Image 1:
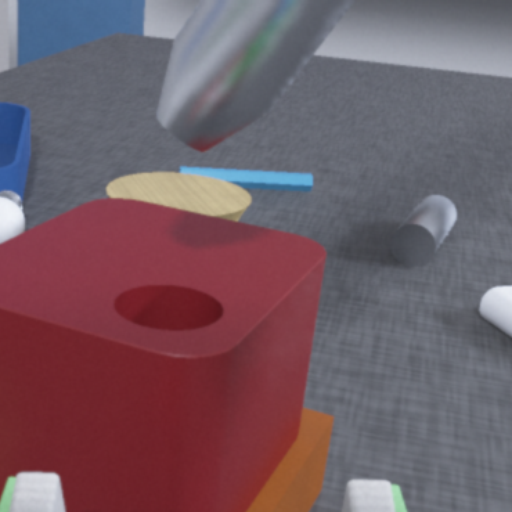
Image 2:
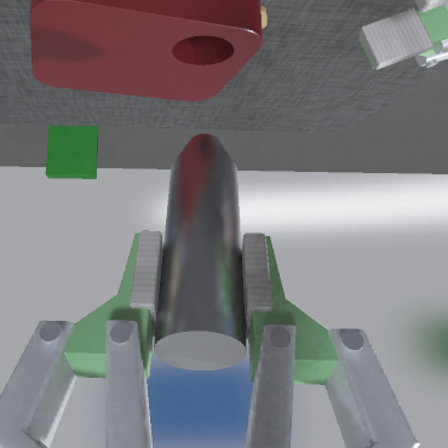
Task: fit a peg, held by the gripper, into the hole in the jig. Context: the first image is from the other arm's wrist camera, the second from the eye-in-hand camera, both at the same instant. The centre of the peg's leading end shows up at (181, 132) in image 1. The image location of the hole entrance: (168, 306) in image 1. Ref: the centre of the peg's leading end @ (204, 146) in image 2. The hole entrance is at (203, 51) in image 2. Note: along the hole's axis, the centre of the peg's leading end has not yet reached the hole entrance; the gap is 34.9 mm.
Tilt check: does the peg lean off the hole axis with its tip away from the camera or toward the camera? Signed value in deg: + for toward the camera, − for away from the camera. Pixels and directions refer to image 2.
-32
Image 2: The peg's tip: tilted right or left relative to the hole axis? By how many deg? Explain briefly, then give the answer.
Tip at (204, 146)
50 mm back along its center line: (201, 277)
If it were straight, that would be at (207, 302)
The difference has a component of 4.8 px left
At about 3.54 px/mm, that's 4.8 / 3.54 = 1.4 mm
Its back end leans asin(1.4 / 50) = 2° that way, so its tip points right
So: Right, 2°
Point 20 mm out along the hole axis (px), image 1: (175, 210)
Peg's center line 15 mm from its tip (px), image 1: (230, 64)
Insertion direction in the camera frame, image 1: [-0.07, 0.90, 0.44]
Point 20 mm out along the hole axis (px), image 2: (203, 104)
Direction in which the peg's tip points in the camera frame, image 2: [0.03, -0.69, 0.72]
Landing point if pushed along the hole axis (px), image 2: (203, 51)
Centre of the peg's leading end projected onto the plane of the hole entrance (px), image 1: (168, 306)
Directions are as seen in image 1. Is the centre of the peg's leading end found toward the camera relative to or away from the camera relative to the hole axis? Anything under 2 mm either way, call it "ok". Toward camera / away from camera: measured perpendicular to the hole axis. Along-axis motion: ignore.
ok
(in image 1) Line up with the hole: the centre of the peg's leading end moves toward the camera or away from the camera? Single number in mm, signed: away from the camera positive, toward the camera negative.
0.0
